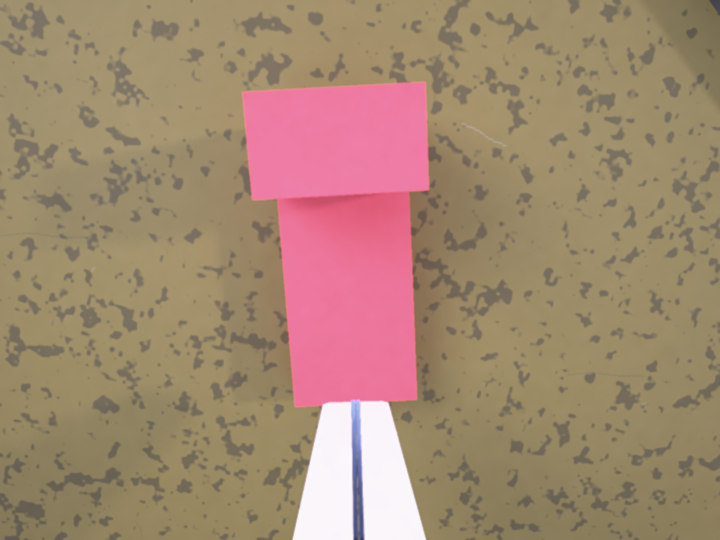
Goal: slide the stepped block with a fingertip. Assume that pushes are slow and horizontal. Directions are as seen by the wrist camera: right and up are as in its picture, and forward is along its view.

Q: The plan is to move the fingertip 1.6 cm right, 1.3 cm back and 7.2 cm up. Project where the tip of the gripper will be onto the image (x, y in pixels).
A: [423, 117]

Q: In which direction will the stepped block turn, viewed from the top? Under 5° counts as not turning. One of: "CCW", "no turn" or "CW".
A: CCW

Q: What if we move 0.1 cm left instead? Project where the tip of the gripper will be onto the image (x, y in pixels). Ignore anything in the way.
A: [350, 411]

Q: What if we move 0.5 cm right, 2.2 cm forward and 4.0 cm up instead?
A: [372, 258]
